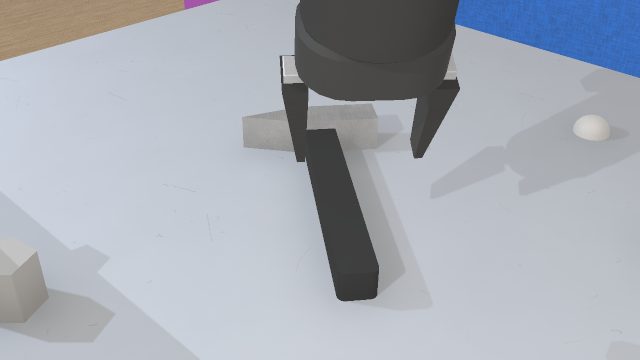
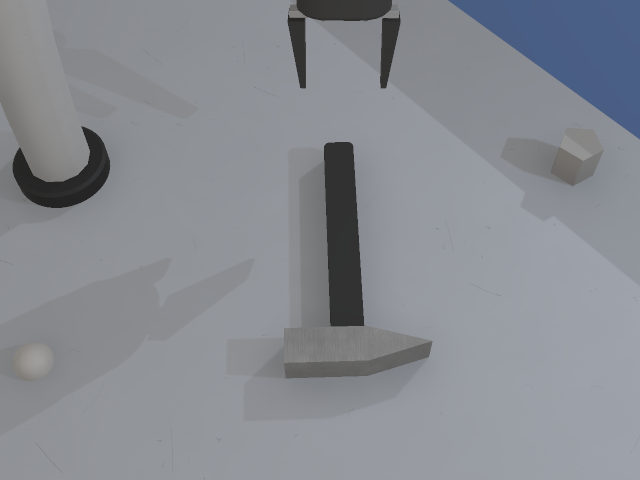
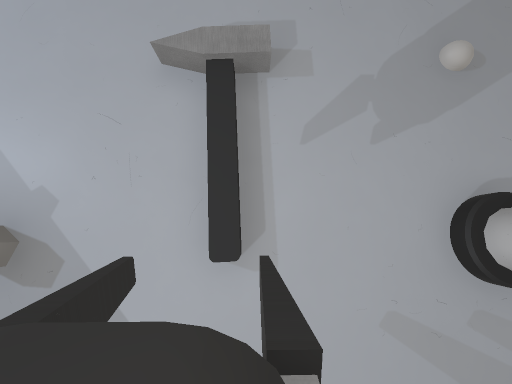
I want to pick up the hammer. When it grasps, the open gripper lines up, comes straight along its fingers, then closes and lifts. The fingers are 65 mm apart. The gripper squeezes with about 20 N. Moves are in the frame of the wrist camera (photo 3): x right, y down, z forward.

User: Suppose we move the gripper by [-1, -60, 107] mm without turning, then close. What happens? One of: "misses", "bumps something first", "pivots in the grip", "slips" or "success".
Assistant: pivots in the grip
